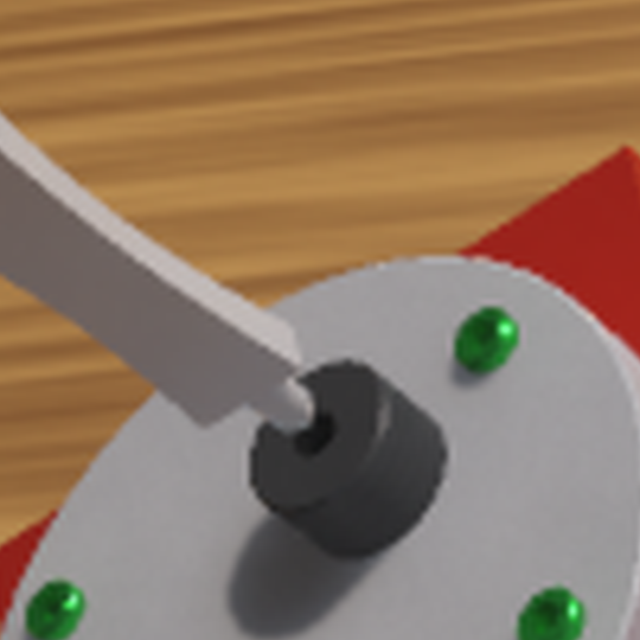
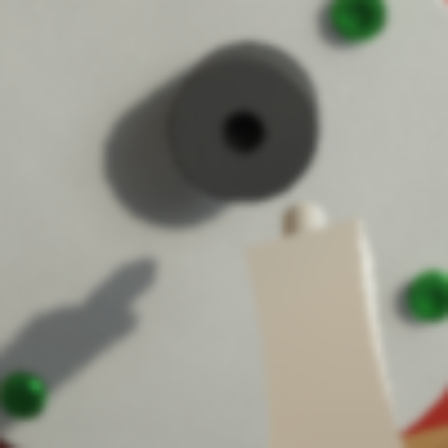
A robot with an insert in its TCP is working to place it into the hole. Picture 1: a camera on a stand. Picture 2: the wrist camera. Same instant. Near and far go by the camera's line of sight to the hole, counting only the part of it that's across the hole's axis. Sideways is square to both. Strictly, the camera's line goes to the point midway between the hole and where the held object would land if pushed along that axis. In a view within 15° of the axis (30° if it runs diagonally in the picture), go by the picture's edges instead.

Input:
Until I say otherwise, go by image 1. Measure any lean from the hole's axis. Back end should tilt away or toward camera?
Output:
away

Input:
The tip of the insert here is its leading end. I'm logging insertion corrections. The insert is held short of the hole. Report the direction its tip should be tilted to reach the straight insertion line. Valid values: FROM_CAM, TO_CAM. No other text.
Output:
TO_CAM

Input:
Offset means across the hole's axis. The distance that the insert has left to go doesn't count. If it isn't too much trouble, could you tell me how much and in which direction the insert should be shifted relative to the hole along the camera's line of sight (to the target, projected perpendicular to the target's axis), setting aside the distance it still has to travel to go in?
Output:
8.3 mm away from the camera

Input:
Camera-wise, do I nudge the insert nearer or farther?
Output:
farther

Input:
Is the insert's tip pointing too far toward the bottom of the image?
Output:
No

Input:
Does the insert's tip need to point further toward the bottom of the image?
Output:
Yes

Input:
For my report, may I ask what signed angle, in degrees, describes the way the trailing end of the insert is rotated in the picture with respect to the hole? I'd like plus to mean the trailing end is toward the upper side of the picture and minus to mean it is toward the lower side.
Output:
-2°
